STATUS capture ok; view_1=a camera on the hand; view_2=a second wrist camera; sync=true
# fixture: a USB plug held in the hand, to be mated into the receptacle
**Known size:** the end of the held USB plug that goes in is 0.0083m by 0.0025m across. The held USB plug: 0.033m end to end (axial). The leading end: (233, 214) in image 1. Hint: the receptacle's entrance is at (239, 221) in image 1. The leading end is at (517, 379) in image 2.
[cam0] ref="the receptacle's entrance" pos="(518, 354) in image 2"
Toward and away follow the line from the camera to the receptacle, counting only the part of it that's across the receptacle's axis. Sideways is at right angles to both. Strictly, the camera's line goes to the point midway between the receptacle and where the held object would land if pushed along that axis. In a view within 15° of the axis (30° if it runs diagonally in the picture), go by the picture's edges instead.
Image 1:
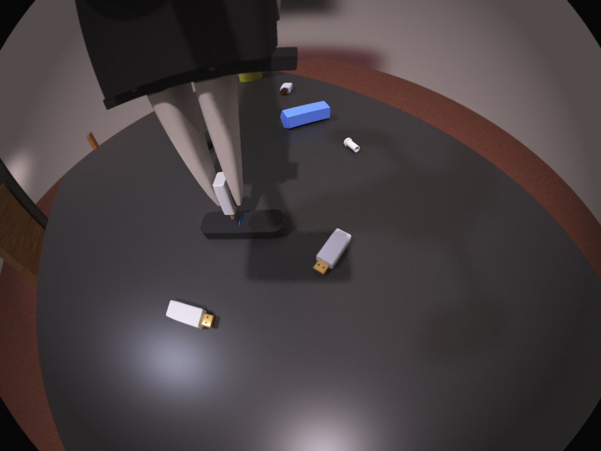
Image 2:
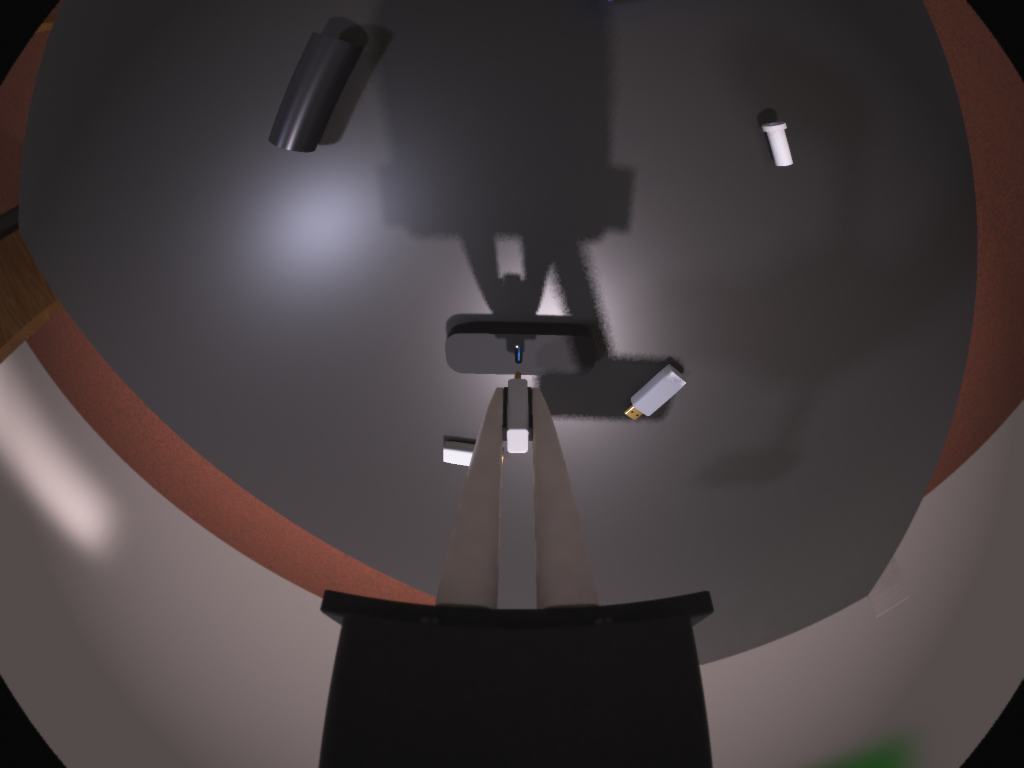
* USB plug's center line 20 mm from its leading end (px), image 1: (225, 194)
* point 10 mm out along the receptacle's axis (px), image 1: (235, 212)
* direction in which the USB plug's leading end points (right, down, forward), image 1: [0.00, 0.58, 0.82]
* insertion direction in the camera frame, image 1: [0.04, 0.60, 0.80]
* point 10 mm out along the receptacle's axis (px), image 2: (517, 368)
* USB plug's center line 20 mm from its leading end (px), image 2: (517, 414)
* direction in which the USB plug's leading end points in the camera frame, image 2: [0.01, -0.63, 0.78]
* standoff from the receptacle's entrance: 1.21 cm
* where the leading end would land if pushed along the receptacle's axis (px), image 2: (518, 362)
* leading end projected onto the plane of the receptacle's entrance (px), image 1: (238, 225)
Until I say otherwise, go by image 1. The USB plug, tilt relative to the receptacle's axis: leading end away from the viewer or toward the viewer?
away
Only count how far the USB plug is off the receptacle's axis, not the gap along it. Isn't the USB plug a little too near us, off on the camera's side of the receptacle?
Yes
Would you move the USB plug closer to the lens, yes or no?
No
